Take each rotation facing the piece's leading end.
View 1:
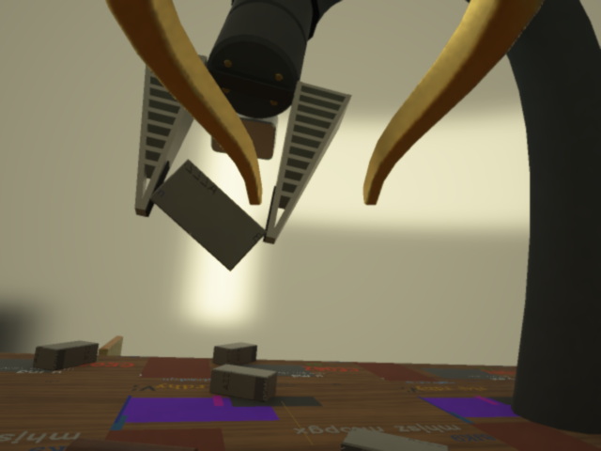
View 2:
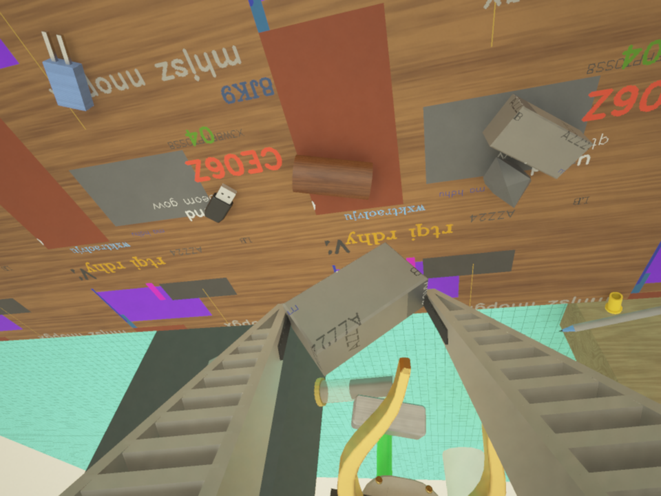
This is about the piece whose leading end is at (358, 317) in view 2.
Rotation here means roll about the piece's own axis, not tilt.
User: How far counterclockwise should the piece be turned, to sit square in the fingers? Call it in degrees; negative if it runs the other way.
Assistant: 30
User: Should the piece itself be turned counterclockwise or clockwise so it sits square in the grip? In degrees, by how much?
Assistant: Counterclockwise, 30°
